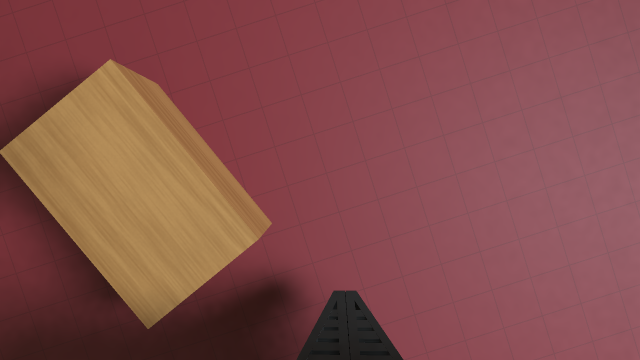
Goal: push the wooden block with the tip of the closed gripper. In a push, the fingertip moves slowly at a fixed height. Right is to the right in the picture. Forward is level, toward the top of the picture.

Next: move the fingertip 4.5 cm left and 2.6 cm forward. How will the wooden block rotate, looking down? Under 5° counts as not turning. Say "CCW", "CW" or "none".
none
